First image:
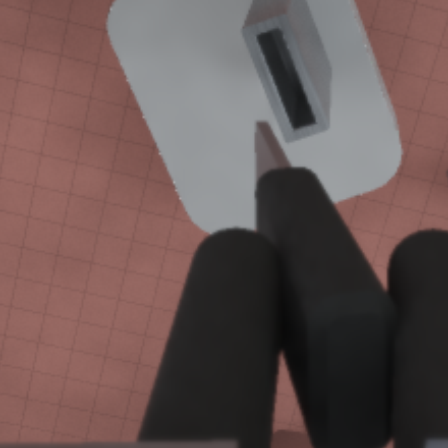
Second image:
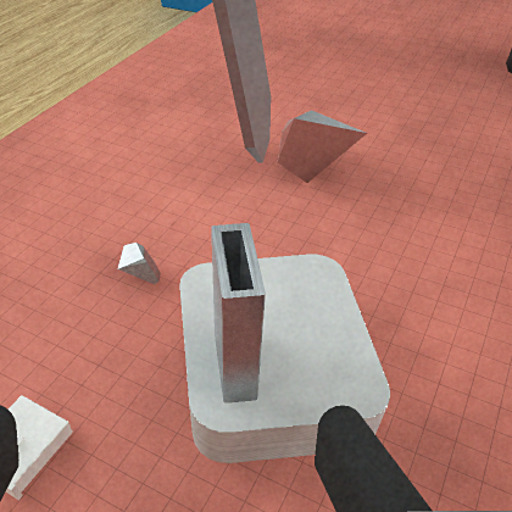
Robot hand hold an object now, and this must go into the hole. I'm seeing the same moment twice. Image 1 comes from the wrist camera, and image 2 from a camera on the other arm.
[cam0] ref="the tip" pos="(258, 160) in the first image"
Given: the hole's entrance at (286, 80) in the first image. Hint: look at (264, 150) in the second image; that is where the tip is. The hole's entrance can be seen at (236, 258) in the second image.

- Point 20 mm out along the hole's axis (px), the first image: (281, 107)
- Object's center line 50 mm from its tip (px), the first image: (296, 246)
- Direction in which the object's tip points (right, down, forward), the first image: [-0.26, -0.21, 0.94]
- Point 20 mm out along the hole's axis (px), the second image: (237, 196)
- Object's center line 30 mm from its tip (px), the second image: (239, 20)
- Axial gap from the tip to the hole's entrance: 27.5 mm
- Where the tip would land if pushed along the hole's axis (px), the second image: (259, 239)
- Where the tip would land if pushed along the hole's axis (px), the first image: (267, 117)

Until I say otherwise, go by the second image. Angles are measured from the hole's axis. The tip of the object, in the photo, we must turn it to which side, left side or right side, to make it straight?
left

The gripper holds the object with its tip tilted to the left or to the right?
The tip is tilted to the right.

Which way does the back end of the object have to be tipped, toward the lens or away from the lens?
Away from the lens

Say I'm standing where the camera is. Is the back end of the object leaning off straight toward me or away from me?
Toward

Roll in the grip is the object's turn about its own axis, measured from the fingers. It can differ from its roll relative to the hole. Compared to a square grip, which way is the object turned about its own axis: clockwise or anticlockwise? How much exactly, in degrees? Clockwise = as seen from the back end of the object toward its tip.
Anticlockwise, 1°

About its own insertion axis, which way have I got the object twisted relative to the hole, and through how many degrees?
Clockwise, through 20 degrees.

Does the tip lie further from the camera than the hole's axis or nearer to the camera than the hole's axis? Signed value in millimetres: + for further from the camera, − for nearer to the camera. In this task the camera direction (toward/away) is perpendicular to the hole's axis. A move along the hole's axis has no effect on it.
8.2

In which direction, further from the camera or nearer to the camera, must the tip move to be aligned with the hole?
Nearer

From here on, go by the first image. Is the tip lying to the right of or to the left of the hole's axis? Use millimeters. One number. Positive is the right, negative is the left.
-2.6

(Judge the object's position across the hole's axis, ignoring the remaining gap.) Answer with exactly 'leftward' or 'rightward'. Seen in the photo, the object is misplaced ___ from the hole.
leftward
